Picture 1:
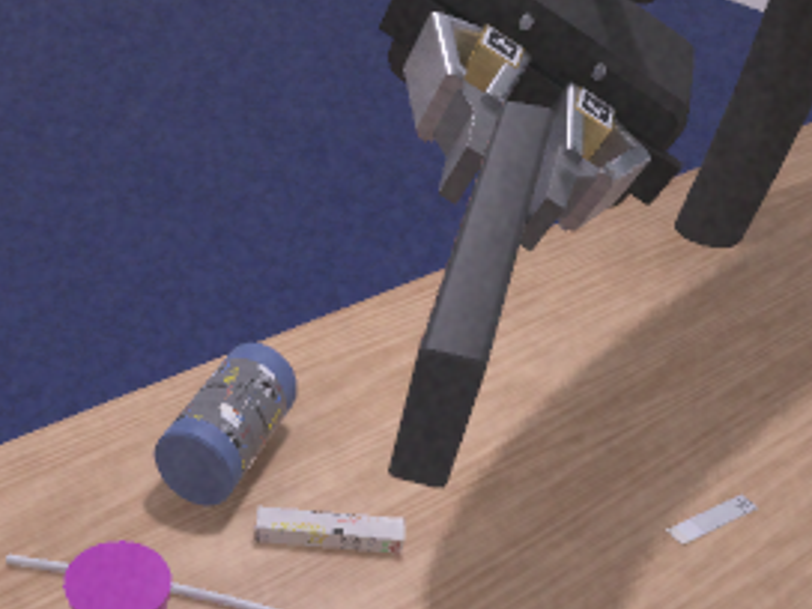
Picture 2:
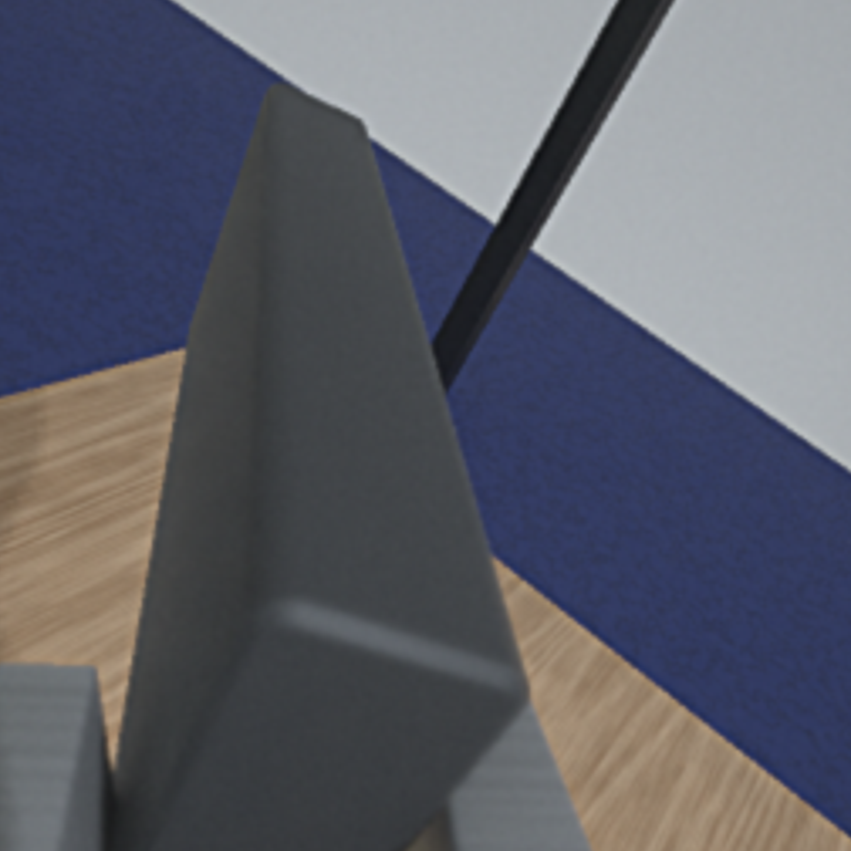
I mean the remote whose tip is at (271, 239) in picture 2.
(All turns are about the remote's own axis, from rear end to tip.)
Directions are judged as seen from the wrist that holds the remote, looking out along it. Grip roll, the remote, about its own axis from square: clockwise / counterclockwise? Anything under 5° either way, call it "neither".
clockwise
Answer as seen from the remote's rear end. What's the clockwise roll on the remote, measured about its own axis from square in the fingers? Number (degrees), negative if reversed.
+20
